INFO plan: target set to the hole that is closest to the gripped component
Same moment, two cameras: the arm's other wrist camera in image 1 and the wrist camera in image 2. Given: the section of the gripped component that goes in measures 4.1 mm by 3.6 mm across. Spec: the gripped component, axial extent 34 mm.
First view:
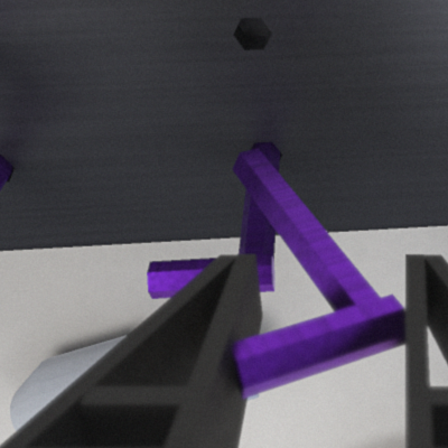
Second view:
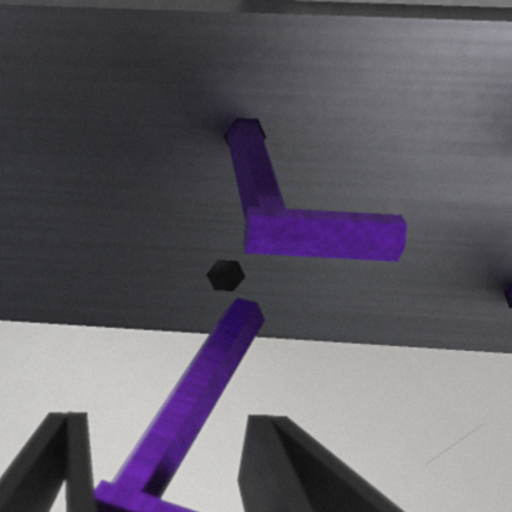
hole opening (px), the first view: (252, 34)
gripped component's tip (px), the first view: (250, 164)
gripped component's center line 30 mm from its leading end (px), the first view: (365, 314)
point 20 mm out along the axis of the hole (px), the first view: (242, 101)
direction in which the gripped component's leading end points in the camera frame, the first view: [-0.45, -0.42, 0.79]
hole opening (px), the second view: (225, 275)
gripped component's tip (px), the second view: (245, 314)
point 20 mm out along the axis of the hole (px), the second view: (238, 359)
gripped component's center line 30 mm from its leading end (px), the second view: (130, 498)
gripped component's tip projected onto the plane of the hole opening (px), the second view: (230, 226)
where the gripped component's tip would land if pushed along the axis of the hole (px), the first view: (259, 81)

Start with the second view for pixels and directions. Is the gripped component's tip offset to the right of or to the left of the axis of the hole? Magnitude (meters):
right, 0.0014 m

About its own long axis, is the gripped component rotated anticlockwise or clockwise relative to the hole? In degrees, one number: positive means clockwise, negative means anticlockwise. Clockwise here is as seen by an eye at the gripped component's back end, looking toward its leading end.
0

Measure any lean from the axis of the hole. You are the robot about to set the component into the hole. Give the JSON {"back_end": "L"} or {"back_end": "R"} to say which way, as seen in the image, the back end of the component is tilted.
{"back_end": "L"}

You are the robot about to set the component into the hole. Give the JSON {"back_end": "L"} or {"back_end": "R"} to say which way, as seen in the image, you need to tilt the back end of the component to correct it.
{"back_end": "R"}

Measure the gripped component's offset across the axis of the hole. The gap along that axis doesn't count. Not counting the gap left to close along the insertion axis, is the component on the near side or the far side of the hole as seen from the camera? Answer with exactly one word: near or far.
near

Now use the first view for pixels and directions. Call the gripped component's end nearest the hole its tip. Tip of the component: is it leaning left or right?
Left.
